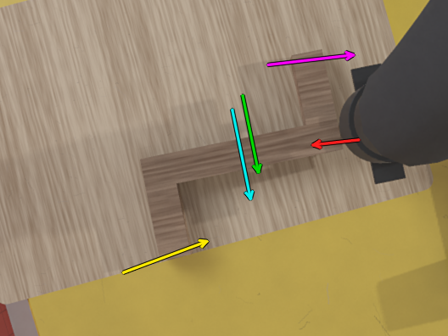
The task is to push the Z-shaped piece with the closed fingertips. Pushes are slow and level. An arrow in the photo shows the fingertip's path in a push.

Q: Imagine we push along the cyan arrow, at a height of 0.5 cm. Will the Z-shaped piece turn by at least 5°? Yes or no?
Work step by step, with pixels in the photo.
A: The push goes from (232, 109) to (250, 198).
In the photo, it goes mostly down.
The center of mass is at (241, 154).
The push's line passes through the center of mass.
Pushing down, through the center of mass, slides it with almost no turn.
Answer: No
